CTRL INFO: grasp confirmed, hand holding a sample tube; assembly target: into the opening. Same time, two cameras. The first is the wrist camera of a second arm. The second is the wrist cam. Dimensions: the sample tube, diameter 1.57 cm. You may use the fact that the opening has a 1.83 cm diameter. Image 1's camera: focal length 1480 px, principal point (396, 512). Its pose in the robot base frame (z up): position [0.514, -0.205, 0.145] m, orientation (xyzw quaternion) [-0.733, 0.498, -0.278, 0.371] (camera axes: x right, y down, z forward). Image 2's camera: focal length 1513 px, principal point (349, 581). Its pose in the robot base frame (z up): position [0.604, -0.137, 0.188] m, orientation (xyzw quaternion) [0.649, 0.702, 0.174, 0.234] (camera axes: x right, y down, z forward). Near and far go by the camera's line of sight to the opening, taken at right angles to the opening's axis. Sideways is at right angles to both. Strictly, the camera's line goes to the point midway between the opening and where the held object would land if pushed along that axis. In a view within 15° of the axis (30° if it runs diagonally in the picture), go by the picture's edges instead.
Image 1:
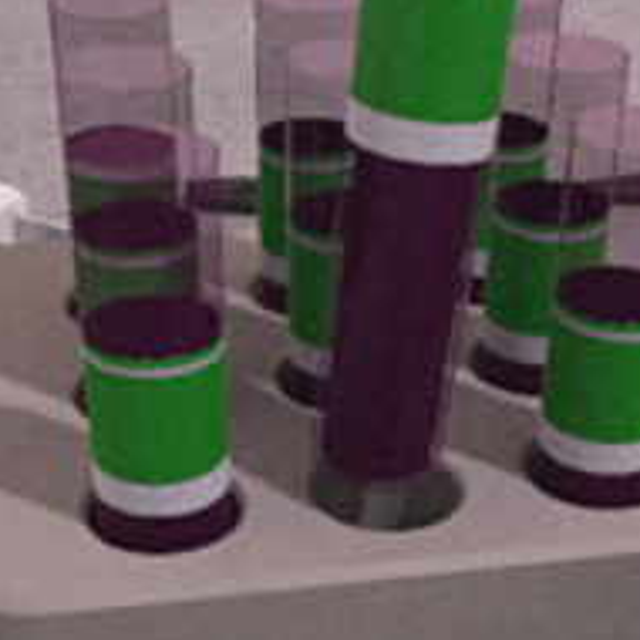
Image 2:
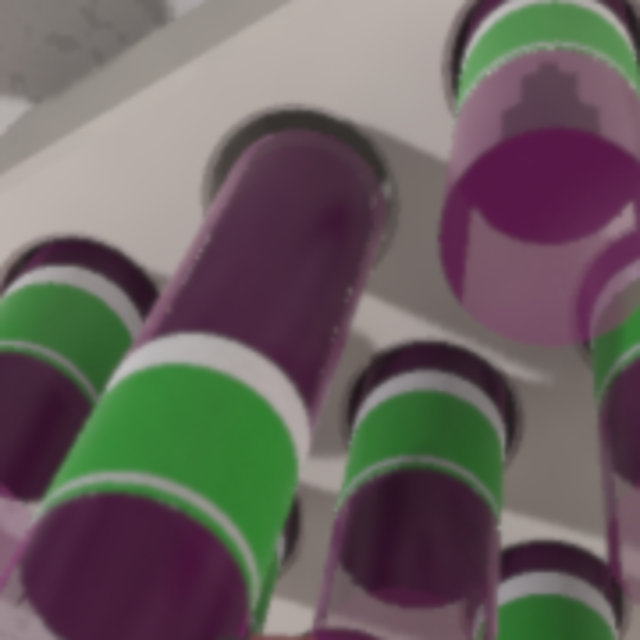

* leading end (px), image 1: (374, 462)
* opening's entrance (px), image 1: (387, 485)
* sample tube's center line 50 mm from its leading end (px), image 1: (432, 44)
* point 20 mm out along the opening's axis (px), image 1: (392, 341)
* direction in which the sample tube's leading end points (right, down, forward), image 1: [-0.13, 0.85, 0.51]
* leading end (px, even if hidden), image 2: (307, 204)
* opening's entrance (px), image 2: (299, 204)
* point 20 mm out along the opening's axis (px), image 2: (270, 281)
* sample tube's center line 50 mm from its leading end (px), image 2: (173, 502)
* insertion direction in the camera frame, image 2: [0.10, -0.55, 0.83]
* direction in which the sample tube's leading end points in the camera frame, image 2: [0.17, -0.61, 0.77]
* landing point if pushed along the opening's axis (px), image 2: (312, 190)
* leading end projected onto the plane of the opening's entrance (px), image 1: (373, 489)
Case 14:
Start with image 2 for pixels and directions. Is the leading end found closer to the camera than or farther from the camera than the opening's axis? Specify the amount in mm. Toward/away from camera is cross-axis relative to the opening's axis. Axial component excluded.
closer, 1.8 mm
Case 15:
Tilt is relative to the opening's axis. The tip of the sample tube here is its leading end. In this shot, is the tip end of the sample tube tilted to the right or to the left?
It's tilted to the right.
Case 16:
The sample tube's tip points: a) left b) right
b
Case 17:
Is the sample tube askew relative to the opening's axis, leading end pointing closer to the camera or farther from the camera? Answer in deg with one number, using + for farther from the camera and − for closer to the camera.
-6
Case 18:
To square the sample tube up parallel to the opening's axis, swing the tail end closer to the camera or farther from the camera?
closer
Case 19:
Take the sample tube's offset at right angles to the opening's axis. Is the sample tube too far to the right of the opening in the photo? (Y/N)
Y
